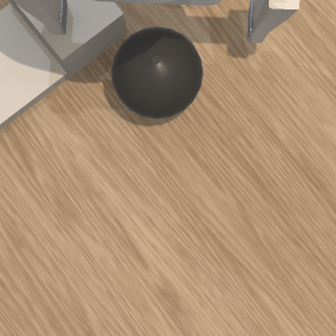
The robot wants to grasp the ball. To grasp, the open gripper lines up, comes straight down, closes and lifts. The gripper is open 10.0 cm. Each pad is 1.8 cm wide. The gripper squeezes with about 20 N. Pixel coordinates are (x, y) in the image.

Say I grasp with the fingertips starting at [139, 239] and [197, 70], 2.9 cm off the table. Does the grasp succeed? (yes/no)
no
